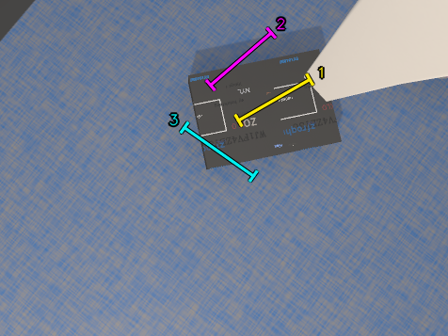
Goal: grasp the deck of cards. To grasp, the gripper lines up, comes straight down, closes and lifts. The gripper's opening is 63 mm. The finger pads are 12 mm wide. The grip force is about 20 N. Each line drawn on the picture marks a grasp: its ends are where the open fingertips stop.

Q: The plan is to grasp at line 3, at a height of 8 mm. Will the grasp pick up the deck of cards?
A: No
